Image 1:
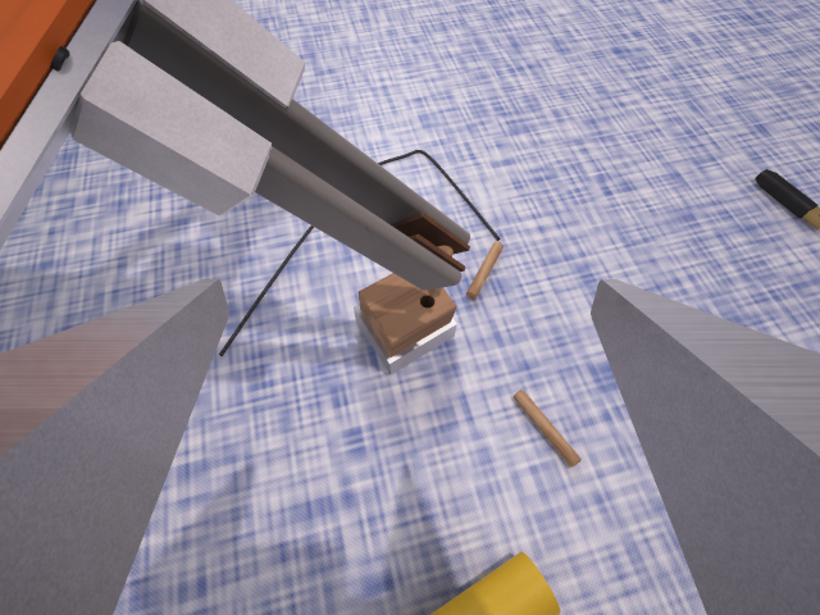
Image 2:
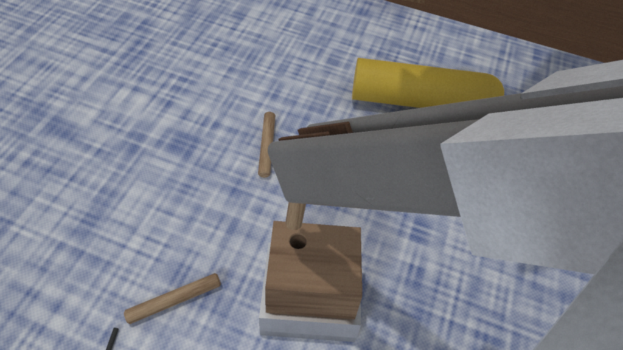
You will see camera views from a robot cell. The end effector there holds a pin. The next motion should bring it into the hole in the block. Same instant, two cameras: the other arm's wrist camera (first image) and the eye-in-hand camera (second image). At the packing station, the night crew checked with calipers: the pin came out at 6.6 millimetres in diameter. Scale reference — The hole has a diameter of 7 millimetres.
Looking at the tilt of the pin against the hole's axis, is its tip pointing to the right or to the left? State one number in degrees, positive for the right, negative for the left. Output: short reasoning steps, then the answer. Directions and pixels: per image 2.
Tip at (293, 224)
10 mm back along its center line: (296, 208)
If it were straight, that would be at (294, 209)
The difference has a component of 1.9 px to the right
At about 2.65 px/mm, that's 1.9 / 2.65 = 0.7 mm
Its tail end leans asin(0.7 / 10) = 4° that way, so its tip points to the left
Final answer: -4
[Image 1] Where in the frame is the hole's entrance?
(427, 301)
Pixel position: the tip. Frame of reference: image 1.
(434, 291)
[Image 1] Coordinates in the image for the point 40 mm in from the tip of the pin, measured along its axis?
(443, 254)
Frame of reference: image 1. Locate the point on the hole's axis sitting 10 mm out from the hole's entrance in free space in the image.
(429, 292)
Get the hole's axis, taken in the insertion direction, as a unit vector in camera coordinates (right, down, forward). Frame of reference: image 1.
[-0.06, 0.40, 0.92]
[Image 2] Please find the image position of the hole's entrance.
(298, 241)
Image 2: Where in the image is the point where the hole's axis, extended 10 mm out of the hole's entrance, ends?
(299, 227)
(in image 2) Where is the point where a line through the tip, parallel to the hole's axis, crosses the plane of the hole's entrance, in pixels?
(292, 239)
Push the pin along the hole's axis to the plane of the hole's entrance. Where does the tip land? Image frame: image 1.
(432, 300)
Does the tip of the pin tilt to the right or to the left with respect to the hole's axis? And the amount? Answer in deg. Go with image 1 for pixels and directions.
0°
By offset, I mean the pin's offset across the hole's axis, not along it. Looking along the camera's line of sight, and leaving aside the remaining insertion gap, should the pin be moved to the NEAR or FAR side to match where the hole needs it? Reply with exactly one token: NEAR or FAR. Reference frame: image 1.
NEAR
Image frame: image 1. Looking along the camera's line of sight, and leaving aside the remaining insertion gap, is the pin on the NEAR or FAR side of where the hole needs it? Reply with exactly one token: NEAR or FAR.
FAR
